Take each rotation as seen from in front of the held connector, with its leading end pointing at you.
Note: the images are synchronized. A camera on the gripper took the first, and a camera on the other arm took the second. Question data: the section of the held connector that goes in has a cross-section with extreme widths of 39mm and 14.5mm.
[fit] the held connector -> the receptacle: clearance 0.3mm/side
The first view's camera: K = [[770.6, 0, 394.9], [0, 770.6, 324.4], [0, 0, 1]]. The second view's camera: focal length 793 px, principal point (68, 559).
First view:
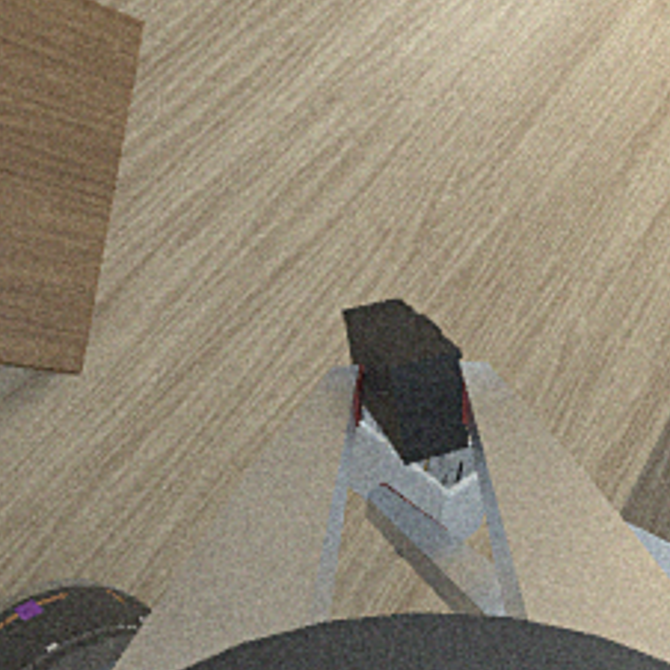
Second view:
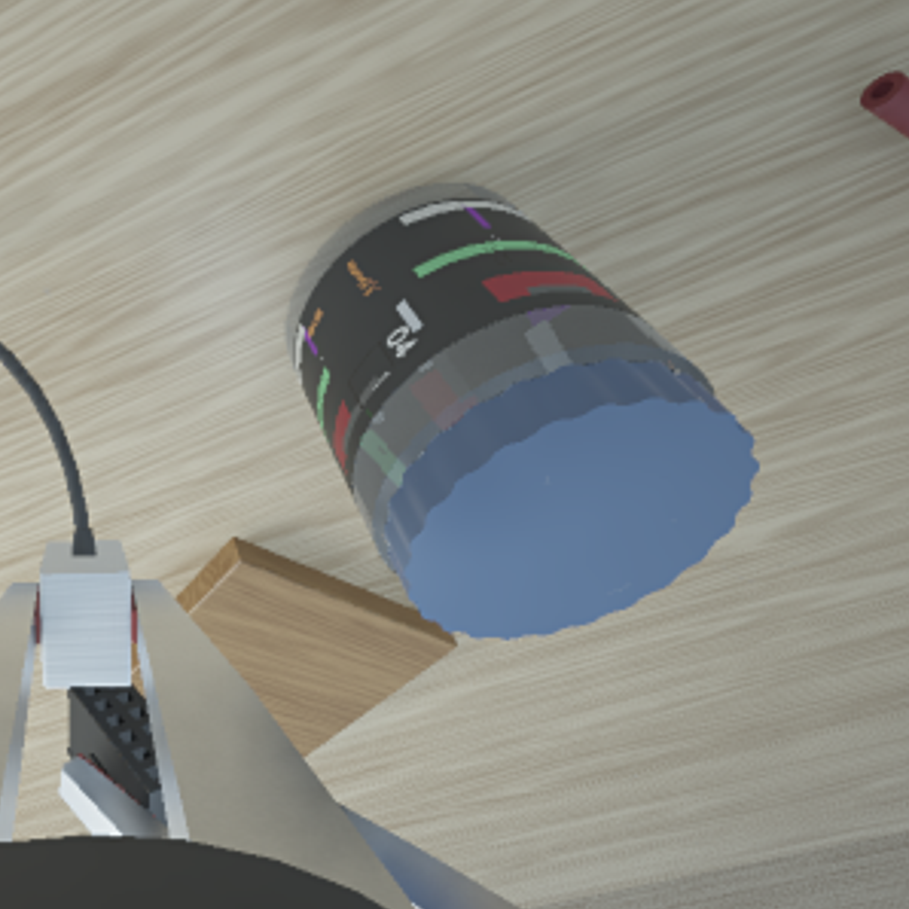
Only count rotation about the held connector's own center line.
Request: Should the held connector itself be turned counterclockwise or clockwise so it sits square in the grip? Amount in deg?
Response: counterclockwise, 18 deg
